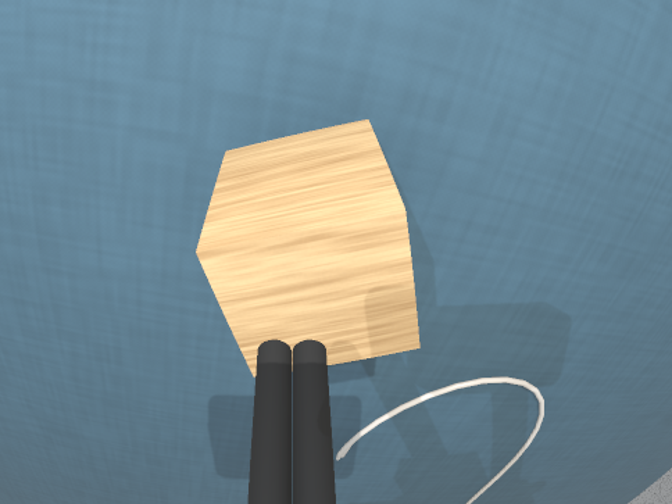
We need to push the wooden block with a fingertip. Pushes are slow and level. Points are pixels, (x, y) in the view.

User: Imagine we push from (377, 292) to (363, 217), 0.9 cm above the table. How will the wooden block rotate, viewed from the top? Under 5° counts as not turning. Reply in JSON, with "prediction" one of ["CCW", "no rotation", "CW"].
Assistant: {"prediction": "CCW"}
